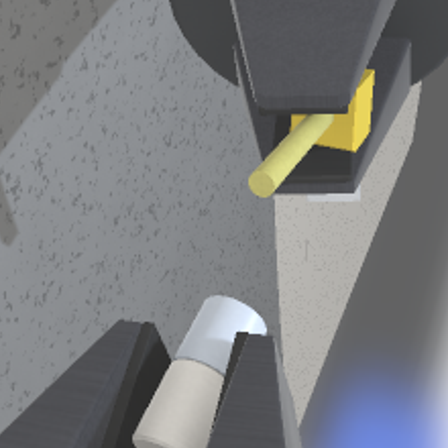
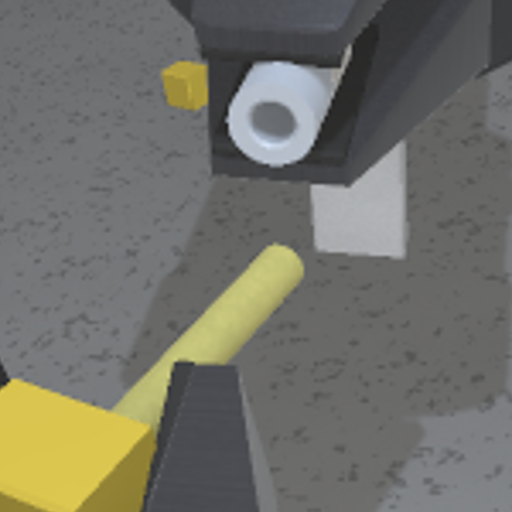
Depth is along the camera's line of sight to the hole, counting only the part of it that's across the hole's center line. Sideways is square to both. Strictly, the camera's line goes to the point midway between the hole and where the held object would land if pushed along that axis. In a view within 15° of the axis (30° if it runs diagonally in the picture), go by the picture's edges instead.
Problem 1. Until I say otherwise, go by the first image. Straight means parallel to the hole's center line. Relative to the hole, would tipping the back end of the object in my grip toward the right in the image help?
No
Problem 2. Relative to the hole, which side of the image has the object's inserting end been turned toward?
Left
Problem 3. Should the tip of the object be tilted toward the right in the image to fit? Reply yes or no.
yes
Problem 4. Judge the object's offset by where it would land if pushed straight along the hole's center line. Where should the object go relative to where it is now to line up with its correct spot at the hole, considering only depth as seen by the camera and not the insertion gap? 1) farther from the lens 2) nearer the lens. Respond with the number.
1
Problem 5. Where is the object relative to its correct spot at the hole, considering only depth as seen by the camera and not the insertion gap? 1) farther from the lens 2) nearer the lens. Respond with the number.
2
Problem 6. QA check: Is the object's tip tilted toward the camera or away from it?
The tip is tilted 17° toward the camera.
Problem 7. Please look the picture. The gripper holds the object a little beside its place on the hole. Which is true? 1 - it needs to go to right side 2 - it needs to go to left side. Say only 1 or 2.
1
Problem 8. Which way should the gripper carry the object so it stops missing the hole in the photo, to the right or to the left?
It should carry it to the right.
